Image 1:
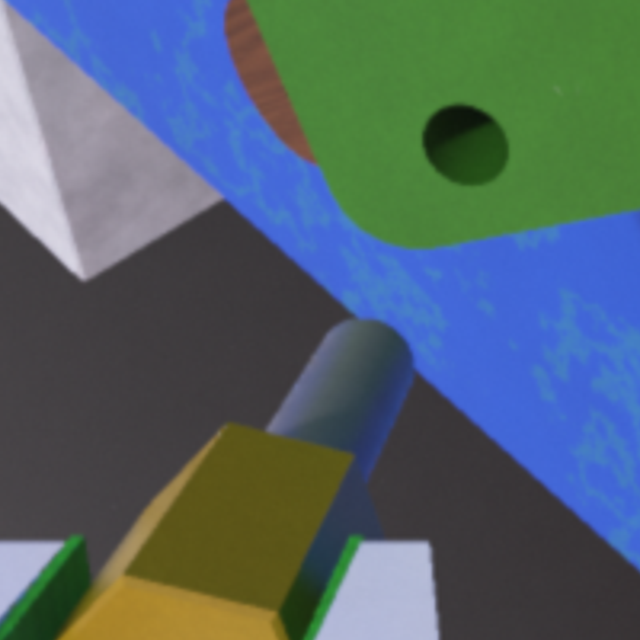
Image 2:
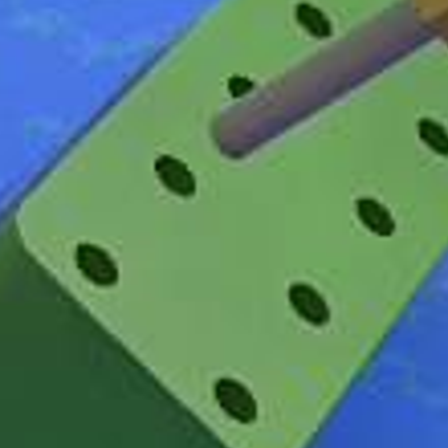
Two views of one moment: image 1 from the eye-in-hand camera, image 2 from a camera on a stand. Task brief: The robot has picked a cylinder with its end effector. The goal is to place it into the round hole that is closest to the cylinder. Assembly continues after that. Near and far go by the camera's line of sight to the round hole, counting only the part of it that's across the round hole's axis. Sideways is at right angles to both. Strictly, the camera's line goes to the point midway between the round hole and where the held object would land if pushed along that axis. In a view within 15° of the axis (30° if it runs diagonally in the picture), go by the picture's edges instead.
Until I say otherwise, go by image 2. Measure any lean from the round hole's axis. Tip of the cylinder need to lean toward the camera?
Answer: No

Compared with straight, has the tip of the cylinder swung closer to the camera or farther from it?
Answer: closer

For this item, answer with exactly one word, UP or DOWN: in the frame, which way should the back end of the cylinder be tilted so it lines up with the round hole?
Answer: UP

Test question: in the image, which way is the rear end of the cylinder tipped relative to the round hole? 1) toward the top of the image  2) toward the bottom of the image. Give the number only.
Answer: 2

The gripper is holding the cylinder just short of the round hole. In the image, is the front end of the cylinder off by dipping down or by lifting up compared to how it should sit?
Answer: up

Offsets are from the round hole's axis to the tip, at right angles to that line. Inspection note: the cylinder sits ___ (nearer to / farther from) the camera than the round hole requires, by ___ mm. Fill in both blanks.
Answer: Nearer to, 2.4 mm

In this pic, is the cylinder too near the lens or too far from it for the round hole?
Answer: Too near

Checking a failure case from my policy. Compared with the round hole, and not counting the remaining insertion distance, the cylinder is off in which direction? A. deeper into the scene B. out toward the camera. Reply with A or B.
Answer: B
